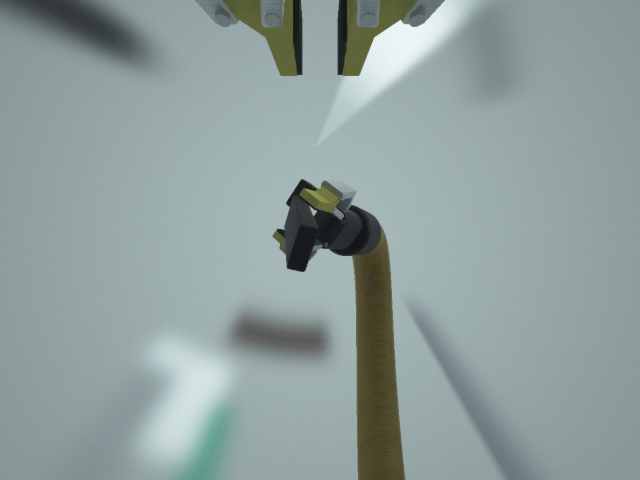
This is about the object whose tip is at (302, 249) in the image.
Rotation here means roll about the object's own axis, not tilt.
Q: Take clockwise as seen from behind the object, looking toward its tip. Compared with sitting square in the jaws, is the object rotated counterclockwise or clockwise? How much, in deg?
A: clockwise, 16°
